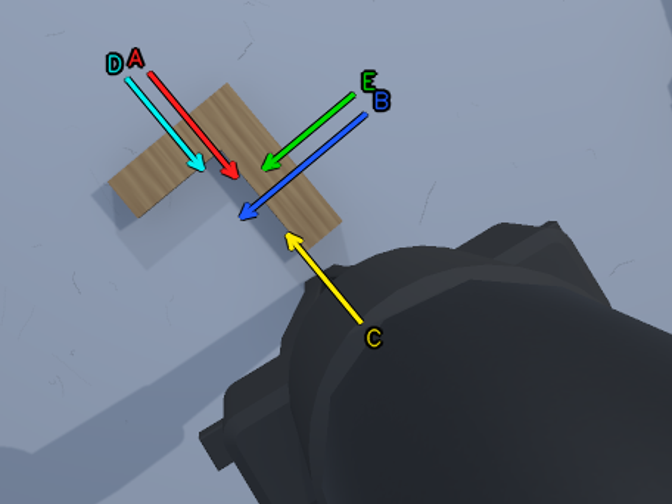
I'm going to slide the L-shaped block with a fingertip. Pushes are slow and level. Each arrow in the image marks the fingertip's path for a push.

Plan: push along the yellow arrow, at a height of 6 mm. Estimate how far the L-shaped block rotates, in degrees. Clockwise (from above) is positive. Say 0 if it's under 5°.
0
